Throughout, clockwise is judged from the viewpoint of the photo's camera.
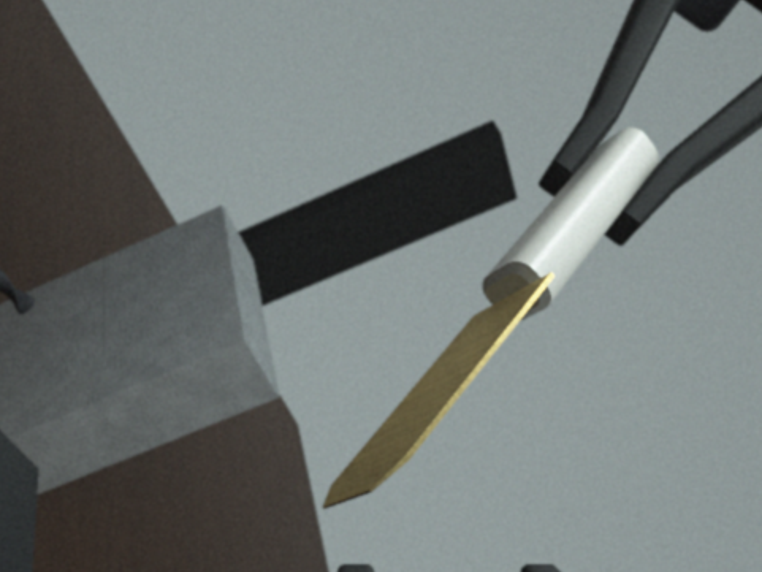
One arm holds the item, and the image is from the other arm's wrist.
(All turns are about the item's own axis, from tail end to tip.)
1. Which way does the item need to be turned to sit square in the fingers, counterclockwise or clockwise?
counterclockwise
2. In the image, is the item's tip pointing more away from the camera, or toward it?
toward
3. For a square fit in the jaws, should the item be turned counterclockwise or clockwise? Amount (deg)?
18° counterclockwise
